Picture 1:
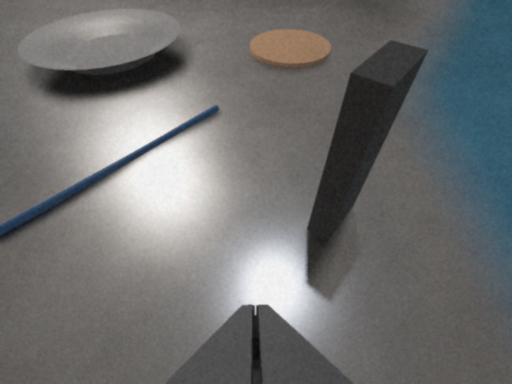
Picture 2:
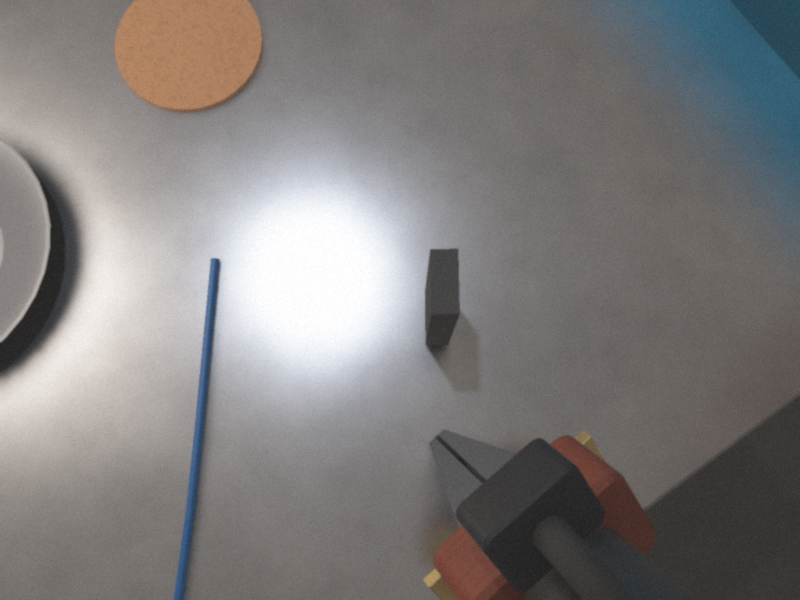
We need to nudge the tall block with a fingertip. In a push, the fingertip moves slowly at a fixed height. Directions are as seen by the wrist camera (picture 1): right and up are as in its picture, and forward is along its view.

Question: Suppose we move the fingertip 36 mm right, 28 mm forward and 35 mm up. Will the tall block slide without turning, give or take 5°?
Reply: Yes.

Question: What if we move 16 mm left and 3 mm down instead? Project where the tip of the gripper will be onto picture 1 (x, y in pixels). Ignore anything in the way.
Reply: (220, 319)

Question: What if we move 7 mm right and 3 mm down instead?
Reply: (271, 319)

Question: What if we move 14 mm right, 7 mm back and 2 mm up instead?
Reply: (288, 316)
